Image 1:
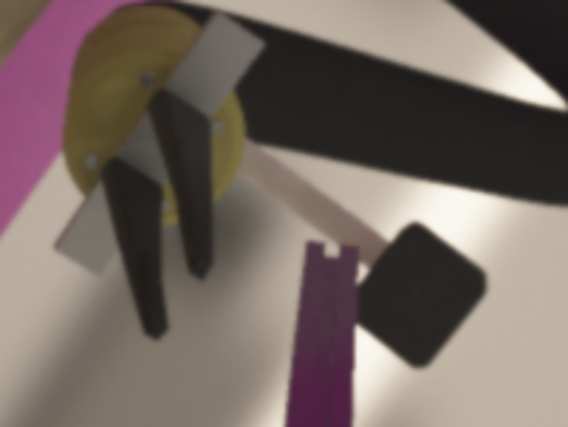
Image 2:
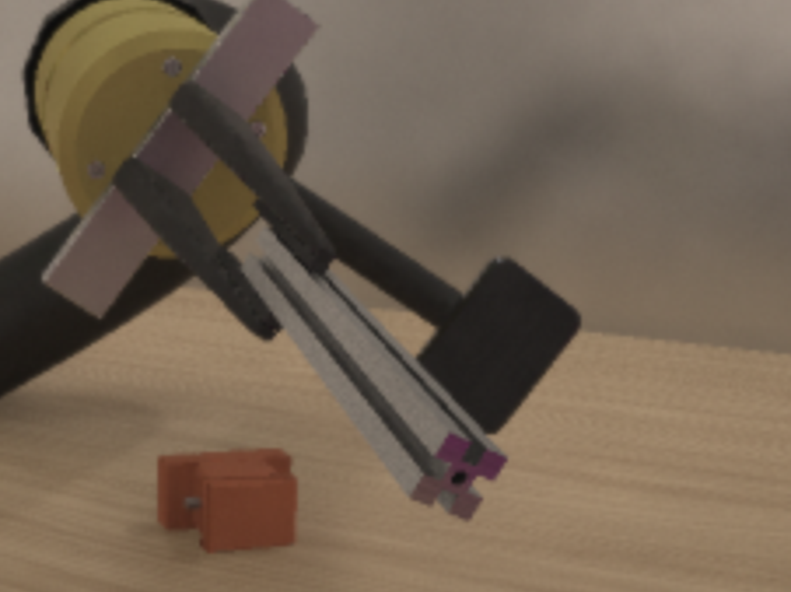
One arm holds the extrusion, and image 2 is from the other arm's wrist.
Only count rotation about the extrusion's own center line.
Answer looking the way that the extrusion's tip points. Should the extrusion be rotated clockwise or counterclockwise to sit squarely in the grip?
counterclockwise
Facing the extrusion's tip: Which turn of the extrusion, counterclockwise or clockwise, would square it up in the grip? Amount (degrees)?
clockwise, 8.7 degrees
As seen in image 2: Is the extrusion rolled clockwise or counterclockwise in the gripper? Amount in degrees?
counterclockwise, 8.7 degrees
